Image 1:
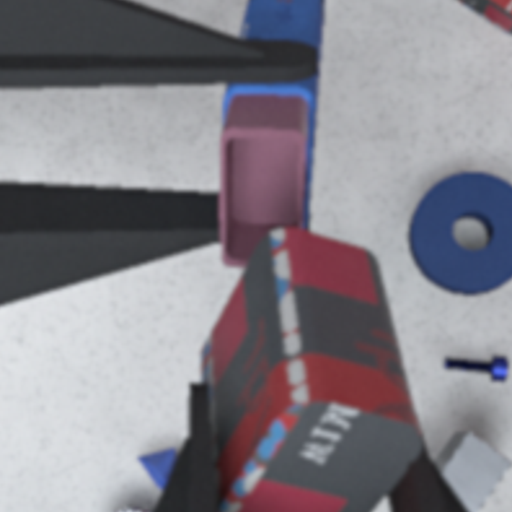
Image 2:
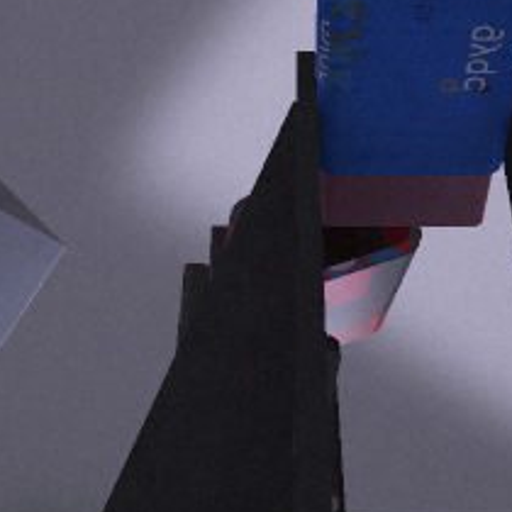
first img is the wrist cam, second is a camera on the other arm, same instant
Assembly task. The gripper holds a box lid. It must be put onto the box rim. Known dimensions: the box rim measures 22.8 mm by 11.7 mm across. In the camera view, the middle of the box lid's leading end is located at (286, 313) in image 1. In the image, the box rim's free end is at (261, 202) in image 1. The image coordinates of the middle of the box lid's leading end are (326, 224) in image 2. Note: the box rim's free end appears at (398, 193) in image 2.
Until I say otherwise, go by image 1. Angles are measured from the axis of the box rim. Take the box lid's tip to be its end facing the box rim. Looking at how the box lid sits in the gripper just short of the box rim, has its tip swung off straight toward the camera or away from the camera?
Its tip has swung 6° toward the camera.
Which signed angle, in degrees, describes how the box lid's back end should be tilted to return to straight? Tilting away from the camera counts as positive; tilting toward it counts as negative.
-6°
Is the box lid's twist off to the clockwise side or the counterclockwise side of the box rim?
clockwise
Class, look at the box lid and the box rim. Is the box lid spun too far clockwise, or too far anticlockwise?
clockwise
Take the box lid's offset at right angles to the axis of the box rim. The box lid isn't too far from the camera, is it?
Yes, it is.
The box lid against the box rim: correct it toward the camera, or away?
toward the camera
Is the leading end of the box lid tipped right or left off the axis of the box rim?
left
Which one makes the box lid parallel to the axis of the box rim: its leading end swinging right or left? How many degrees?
9 deg right
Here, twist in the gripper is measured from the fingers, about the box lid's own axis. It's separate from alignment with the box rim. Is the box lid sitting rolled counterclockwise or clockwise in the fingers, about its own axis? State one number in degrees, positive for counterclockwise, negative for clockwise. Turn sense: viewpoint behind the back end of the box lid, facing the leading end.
-20
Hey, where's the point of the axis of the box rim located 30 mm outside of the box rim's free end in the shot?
(242, 327)
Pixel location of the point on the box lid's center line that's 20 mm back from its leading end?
(301, 424)
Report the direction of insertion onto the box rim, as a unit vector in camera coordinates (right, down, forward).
[0.15, -0.55, 0.82]
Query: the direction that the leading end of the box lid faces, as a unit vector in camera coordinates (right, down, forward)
[0.00, -0.65, 0.76]
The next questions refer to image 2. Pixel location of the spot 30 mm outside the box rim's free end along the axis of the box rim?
(384, 312)
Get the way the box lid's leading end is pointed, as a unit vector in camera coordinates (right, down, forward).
[0.12, -0.65, -0.75]
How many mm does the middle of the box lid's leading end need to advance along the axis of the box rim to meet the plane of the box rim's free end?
13 mm
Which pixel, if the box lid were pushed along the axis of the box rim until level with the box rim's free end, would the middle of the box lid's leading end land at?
(329, 169)
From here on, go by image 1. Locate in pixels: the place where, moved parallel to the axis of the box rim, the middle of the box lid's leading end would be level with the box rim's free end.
(291, 261)
